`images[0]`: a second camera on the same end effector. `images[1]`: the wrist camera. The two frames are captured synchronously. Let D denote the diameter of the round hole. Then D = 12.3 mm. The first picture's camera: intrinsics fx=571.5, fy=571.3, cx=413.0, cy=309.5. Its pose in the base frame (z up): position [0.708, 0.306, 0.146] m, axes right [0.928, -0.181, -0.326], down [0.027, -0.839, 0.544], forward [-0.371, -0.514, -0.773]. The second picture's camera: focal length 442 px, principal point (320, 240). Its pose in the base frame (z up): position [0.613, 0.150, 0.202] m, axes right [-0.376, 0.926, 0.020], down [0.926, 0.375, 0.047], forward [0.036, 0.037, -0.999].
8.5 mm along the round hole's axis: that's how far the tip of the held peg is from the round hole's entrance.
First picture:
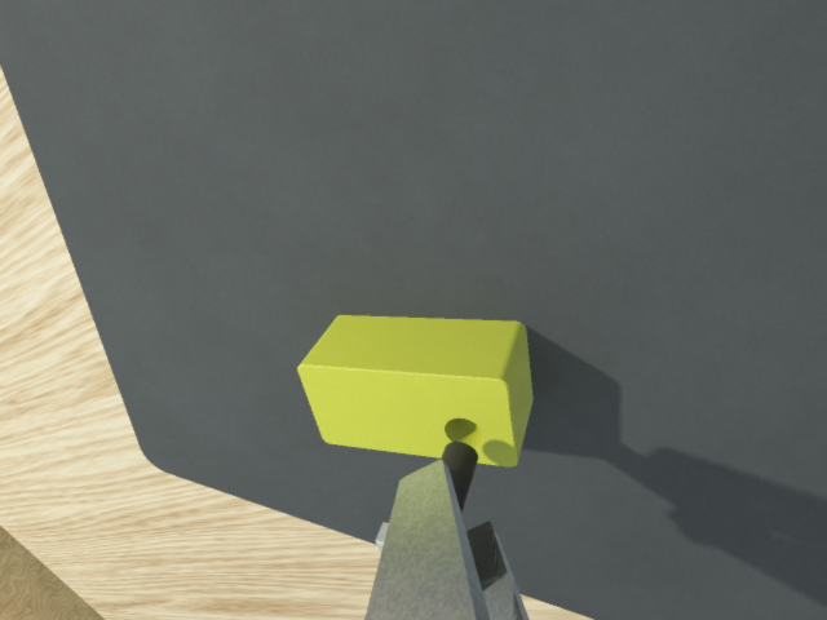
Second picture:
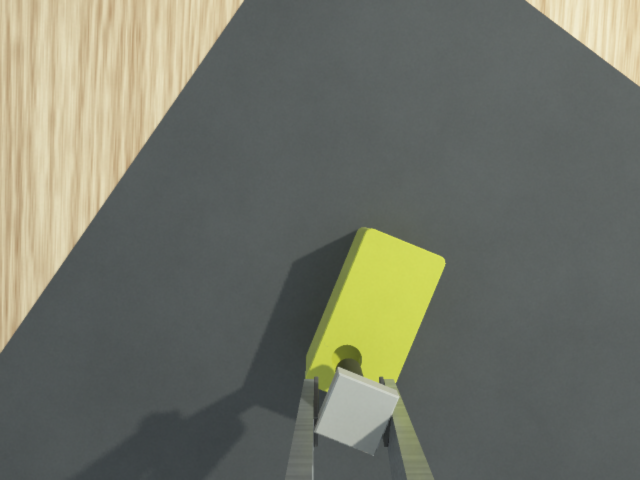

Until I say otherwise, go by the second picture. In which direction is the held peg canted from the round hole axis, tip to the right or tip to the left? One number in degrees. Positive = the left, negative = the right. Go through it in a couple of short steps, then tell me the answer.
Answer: Tip at (348, 371)
30 mm back along its center line: (354, 404)
If it were straight, that would be at (356, 404)
The difference has a component of 1.9 px to the left
At about 3.22 px/mm, that's 1.9 / 3.22 = 0.6 mm
Its back end leans asin(0.6 / 30) = 1° that way, so its tip points to the right
Answer: -1

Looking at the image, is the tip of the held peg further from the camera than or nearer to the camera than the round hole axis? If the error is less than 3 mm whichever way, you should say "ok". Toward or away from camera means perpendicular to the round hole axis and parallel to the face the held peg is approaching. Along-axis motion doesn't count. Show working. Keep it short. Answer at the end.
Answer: The second picture: tip at (348, 371), round hole at (346, 359)
The first picture: tip at (461, 453), round hole at (464, 433)
Let g be the gap along the axis, d the offset away from the second picture's camera, and s the offset to the right in the second picture
s ≈ -0.5 mm
In the second picture it looks 4.2 mm out along the axis: 0.32 g + 0.95 d = 4.2
In the first picture it looks 5.7 mm out along the axis: 0.75 g - 0.56 d - 0.35 s = 5.7
Solving: g = 8.5 mm, d = 1.5 mm
Answer: ok
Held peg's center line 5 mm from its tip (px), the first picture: (456, 467)
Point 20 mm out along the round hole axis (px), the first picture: (445, 485)
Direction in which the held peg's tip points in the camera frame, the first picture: [0.32, -0.56, 0.77]
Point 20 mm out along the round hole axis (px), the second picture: (351, 377)
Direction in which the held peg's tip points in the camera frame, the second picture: [0.00, -0.04, 1.00]
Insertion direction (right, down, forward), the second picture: [-0.02, -0.05, 1.00]
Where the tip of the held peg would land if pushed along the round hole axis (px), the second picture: (346, 363)
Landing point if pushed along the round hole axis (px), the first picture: (468, 432)

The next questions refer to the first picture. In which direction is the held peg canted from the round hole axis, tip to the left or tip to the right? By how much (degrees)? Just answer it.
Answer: Left, 1°
